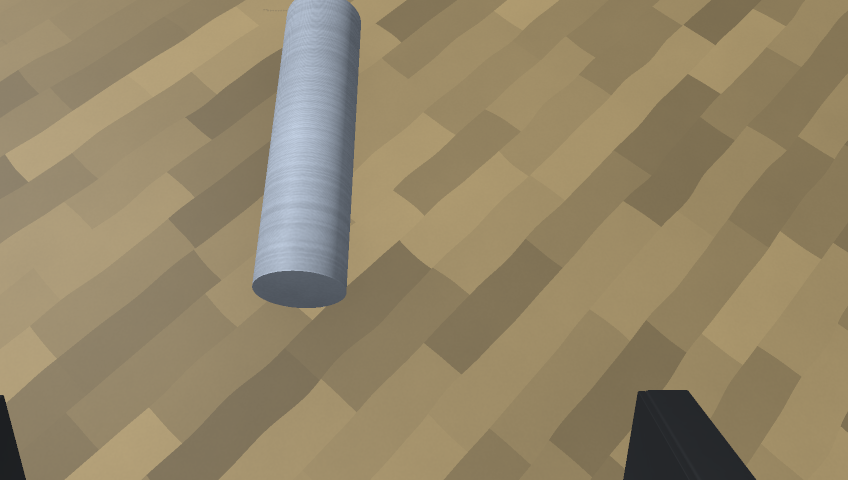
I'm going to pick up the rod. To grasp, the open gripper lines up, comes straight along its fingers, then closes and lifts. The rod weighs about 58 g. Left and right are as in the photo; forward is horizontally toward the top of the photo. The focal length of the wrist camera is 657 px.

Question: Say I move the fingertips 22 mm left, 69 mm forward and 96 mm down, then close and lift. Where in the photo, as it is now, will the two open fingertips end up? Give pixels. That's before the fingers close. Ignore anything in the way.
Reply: (173, 269) and (427, 269)

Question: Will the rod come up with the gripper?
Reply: Yes
